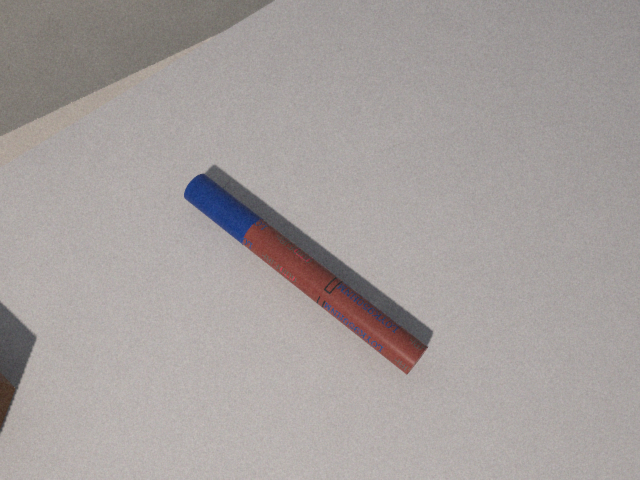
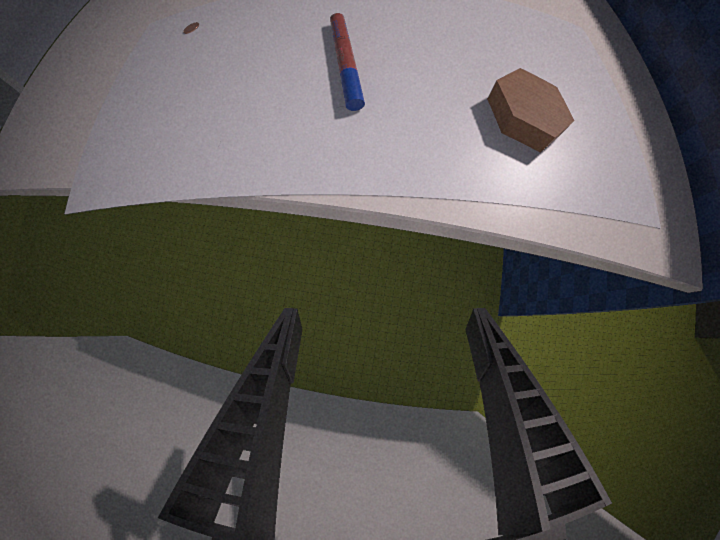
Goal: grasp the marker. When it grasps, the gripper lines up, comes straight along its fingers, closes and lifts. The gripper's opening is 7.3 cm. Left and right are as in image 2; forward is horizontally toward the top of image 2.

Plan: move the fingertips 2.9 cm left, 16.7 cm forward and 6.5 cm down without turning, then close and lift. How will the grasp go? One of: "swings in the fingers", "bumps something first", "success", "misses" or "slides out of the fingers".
misses

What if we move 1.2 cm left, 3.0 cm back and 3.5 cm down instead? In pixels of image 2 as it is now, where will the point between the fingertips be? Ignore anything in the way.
(359, 373)

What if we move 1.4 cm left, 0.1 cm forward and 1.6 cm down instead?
(355, 318)

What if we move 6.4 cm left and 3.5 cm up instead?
(201, 317)

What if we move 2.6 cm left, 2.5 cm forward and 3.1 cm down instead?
(333, 273)

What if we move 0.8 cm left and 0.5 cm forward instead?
(368, 308)

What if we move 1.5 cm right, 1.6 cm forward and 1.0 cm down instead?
(417, 285)

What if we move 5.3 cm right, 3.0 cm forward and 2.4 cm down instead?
(479, 261)

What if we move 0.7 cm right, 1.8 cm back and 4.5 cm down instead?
(393, 350)
